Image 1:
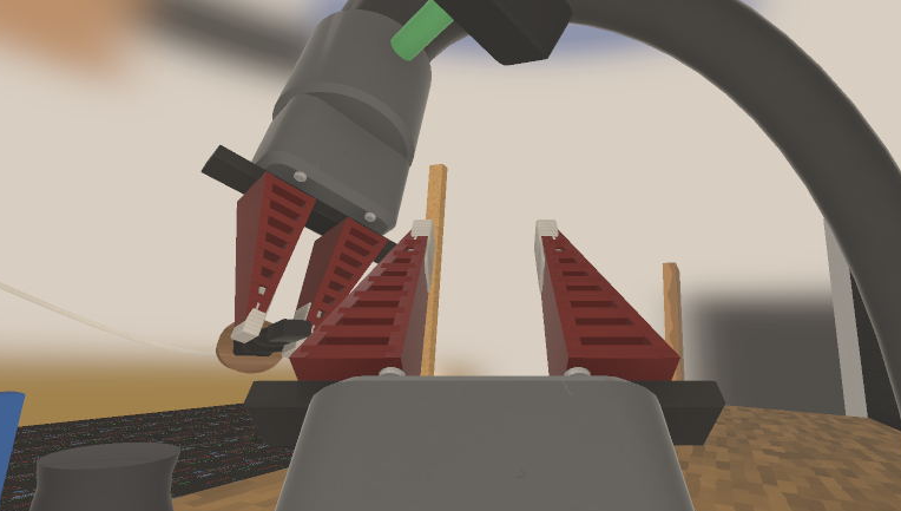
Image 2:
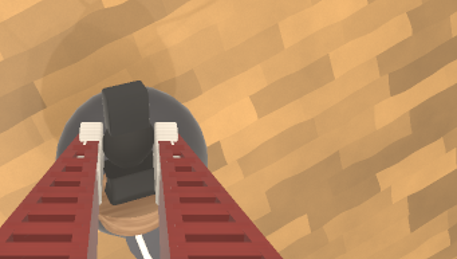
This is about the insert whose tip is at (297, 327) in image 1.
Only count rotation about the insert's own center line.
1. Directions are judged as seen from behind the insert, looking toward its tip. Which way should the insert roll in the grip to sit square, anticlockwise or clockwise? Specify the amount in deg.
Anticlockwise, 18.7°
